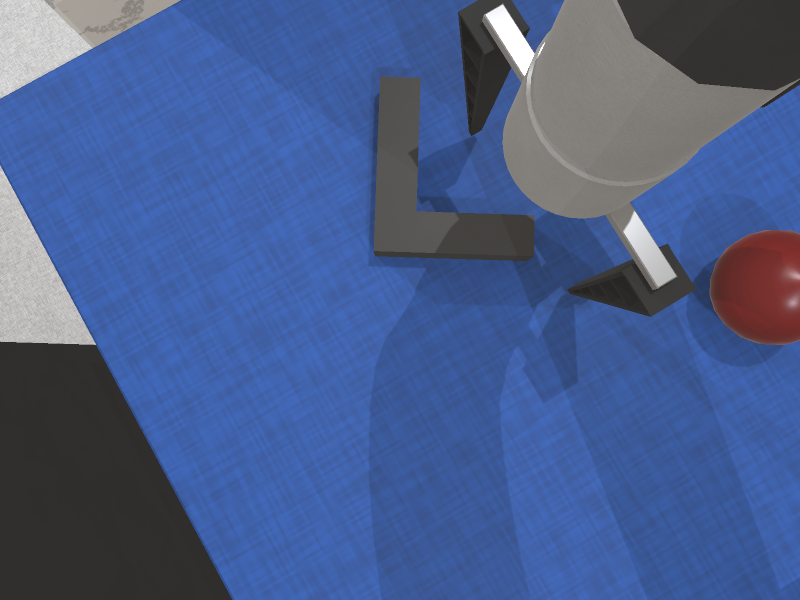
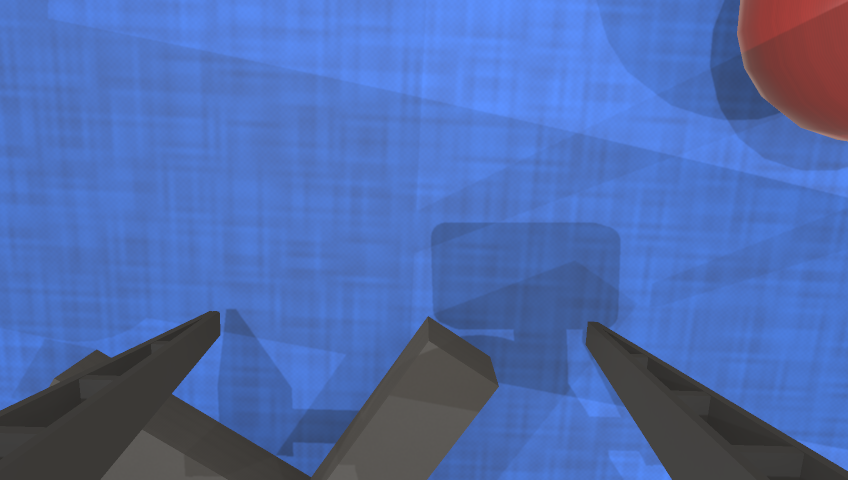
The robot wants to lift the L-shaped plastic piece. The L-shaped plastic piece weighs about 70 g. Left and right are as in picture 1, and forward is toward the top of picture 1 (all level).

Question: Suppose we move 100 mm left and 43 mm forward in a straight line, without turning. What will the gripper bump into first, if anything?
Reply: The L-shaped plastic piece
